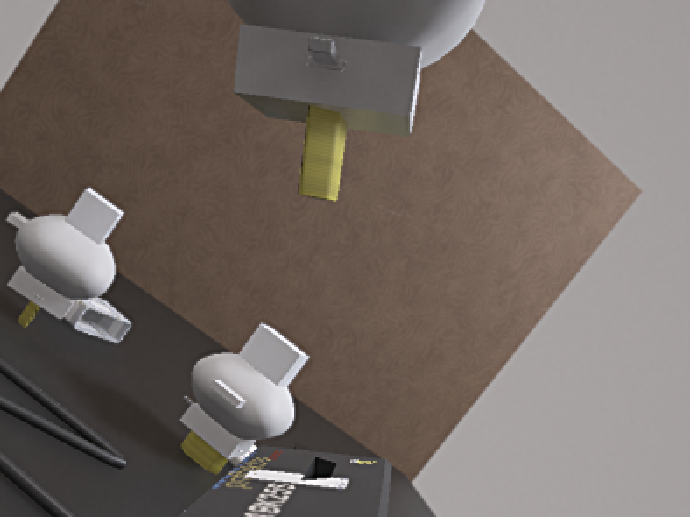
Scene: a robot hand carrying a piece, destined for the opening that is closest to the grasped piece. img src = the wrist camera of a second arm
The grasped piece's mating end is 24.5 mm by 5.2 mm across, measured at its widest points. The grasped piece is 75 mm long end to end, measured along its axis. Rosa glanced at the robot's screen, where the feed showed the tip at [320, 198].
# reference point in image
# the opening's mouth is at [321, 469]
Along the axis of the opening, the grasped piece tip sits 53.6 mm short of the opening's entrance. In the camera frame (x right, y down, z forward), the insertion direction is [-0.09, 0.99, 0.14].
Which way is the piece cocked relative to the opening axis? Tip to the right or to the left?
left
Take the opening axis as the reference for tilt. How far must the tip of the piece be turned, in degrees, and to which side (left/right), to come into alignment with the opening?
3 degrees, right
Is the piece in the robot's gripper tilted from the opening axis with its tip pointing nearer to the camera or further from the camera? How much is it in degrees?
further, 8°
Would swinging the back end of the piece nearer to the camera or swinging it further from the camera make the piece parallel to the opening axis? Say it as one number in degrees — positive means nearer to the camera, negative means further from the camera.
-8
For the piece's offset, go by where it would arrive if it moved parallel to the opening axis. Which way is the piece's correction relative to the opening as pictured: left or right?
Right
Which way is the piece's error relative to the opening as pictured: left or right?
Left
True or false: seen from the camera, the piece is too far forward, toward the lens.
True
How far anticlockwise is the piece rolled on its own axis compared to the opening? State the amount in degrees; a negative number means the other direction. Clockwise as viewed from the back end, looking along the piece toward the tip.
1
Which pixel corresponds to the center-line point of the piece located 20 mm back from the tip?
[334, 85]
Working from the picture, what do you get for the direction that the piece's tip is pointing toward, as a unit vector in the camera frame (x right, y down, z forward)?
[-0.14, 0.95, 0.27]
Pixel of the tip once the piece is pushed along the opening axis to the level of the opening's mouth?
[296, 472]
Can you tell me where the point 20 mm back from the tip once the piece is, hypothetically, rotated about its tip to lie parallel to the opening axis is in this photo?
[329, 88]
